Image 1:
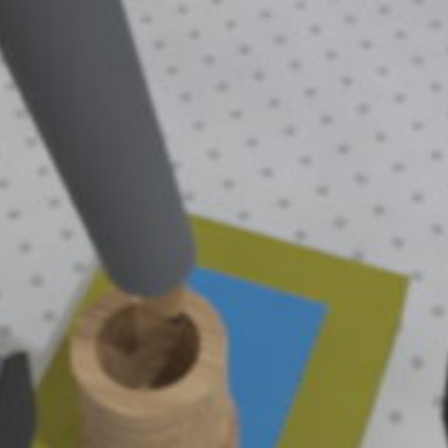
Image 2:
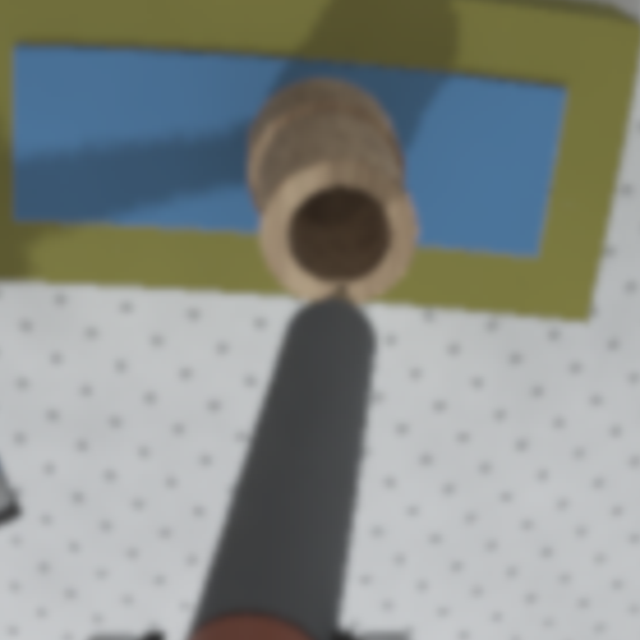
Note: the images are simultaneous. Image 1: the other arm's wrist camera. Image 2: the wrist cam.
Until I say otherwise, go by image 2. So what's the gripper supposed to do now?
Tilt the gripped marker's tail end 7 degrees right and 6 degrees away from the camera, pivoting on its leading end. Move the gripped marker 5.7 mm toward the camera. Then push it straight in.
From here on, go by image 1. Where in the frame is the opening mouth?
[148, 344]
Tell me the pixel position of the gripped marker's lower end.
[175, 321]
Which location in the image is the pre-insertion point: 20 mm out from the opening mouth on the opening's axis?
[139, 285]
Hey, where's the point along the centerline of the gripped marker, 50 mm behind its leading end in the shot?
[116, 169]
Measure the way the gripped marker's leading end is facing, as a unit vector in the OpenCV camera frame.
[0.12, 0.44, 0.89]
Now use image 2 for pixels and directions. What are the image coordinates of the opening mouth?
[339, 235]
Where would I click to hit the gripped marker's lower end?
[342, 288]
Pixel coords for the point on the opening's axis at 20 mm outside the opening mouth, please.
[348, 277]
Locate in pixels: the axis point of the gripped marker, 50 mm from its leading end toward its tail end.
[315, 408]
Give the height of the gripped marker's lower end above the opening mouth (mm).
11.1 mm
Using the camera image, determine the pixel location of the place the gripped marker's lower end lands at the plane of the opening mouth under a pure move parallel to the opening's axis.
[337, 265]
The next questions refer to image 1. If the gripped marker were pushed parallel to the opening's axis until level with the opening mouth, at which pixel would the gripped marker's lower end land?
[178, 352]
